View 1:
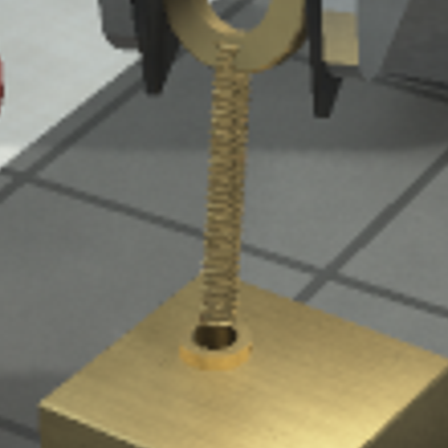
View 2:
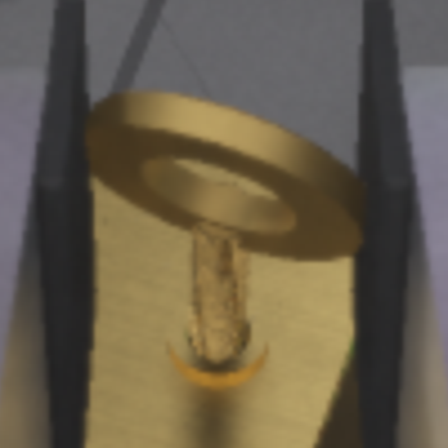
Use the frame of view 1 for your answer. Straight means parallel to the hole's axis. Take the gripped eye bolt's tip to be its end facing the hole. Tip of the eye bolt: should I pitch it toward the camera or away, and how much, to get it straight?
Away, 17°

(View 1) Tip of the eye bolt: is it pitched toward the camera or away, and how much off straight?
Toward, 17°

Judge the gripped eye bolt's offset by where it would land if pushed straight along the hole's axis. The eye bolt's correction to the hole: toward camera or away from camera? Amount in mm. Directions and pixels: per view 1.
Toward camera, 1 mm.

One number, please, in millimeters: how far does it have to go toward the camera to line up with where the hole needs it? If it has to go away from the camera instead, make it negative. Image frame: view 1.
+1 mm

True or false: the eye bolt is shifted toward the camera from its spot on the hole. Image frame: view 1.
False

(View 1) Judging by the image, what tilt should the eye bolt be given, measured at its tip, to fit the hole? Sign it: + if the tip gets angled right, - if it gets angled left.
4°
